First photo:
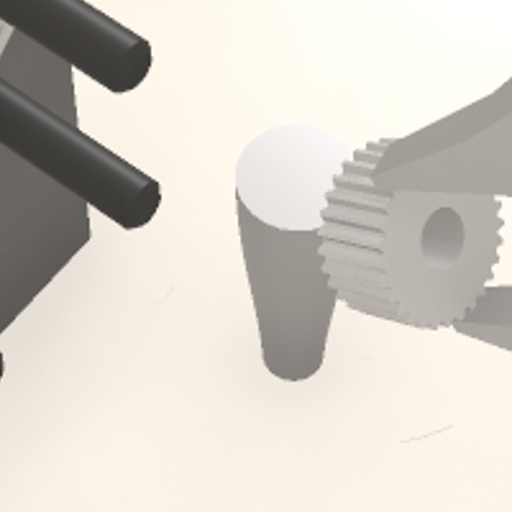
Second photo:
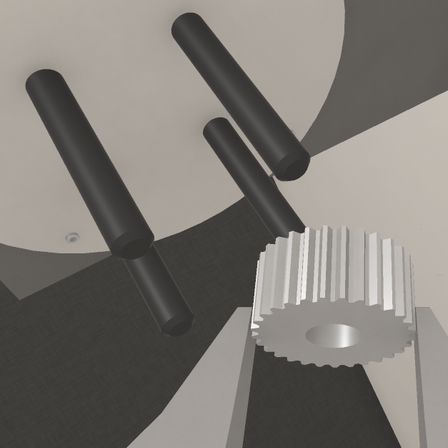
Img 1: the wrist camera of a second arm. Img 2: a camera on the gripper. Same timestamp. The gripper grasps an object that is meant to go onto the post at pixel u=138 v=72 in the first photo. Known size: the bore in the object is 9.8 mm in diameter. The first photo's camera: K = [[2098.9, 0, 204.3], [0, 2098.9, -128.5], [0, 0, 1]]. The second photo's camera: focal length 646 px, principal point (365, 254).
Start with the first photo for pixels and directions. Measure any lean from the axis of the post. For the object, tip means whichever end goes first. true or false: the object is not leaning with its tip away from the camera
false
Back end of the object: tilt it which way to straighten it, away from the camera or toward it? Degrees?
Away from the camera, 30°
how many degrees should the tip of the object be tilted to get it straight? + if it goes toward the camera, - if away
+30°
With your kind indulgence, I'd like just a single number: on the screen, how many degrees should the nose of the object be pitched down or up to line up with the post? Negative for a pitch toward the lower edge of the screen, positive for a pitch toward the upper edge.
+15°
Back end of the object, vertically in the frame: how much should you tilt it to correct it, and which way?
15°, down
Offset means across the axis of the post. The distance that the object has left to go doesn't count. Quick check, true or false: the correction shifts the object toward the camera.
True
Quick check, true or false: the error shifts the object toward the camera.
False
